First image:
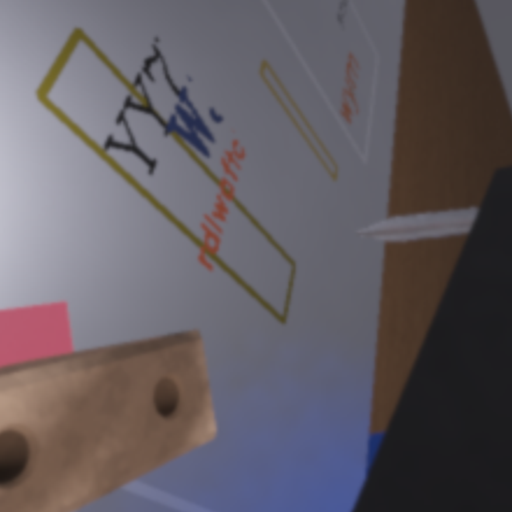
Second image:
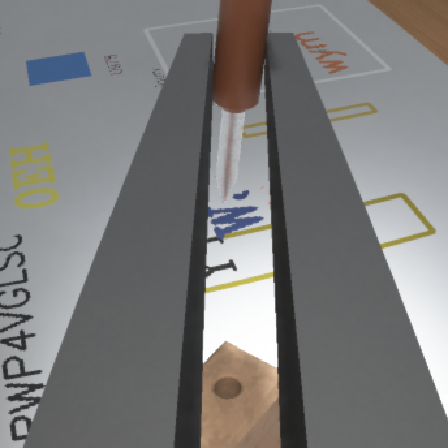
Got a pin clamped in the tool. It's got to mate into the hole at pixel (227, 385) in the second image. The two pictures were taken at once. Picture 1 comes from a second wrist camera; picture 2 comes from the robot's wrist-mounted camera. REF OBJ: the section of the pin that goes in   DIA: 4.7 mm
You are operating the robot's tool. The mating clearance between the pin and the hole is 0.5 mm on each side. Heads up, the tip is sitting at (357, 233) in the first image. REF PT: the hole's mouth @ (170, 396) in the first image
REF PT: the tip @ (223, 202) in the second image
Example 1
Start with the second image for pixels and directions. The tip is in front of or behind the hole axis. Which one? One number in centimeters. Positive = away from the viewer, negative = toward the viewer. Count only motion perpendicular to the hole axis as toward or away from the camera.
3.47

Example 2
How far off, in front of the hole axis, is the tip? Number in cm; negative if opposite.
-3.47

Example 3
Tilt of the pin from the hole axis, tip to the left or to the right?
Left

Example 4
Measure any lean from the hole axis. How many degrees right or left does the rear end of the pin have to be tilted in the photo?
5.7° left.

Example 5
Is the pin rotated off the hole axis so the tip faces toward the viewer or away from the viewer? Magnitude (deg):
0.0°

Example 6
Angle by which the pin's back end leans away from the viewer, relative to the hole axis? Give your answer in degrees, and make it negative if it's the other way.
0.0
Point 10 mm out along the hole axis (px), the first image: (230, 385)
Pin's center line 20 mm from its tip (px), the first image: (459, 222)
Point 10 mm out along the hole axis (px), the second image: (226, 356)
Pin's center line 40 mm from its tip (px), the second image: (241, 43)
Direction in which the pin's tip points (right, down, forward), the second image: [-0.10, 0.87, 0.49]
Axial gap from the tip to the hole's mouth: 2.26 cm
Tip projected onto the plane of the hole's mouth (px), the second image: (225, 273)
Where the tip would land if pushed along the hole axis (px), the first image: (248, 254)

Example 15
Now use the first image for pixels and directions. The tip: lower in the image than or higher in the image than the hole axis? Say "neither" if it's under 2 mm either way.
Higher
